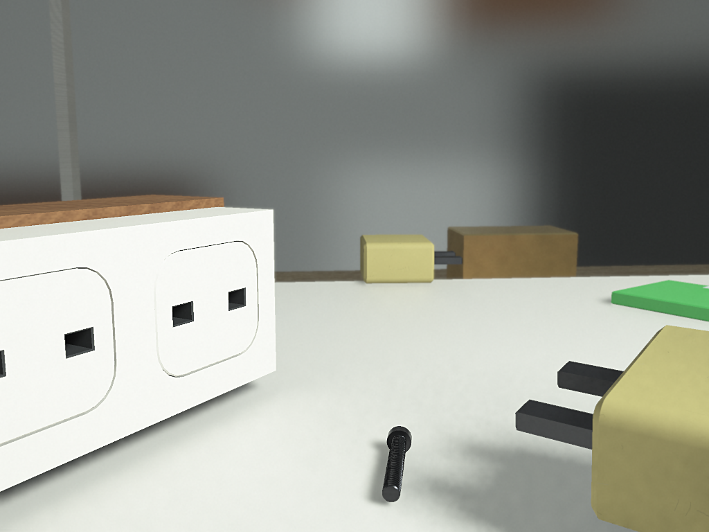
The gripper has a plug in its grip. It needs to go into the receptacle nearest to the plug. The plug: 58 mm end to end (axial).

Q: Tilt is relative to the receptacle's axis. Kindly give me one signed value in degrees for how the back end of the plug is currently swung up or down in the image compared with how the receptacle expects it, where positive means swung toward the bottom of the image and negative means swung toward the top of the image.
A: +2.7°

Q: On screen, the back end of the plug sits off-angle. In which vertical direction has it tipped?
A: Down

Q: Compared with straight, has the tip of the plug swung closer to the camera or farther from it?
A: farther

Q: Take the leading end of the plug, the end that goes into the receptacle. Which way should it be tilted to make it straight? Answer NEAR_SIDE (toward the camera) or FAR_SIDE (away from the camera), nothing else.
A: NEAR_SIDE

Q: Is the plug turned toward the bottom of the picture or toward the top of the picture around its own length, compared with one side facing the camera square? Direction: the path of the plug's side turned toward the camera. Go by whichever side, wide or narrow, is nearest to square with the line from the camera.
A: Down

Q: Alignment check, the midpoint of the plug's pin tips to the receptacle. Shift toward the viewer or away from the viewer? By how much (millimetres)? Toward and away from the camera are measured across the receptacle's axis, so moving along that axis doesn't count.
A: Toward, 3 mm

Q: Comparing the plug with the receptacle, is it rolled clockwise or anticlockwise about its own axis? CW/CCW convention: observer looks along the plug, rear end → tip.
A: Anticlockwise

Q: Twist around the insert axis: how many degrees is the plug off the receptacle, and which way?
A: 7.6°, counterclockwise

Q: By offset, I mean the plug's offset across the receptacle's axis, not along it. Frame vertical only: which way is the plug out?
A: Toward the bottom
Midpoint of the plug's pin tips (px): x=542, y=392
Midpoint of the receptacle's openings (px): x=211, y=306
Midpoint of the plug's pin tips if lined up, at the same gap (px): x=543, y=351
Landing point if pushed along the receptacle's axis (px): x=213, y=338
